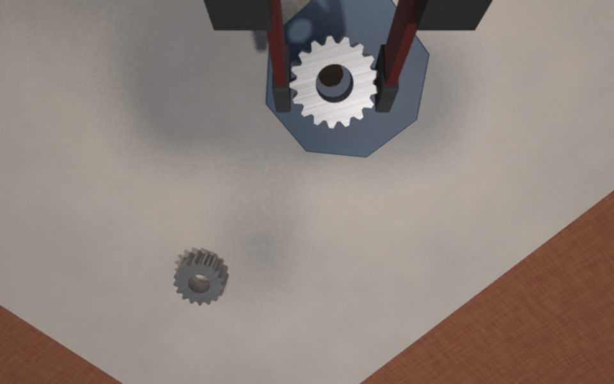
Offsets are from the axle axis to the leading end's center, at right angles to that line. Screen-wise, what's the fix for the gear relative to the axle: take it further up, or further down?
Take it further down on the screen.

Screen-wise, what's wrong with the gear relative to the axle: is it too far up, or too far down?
It's too far up on the screen.
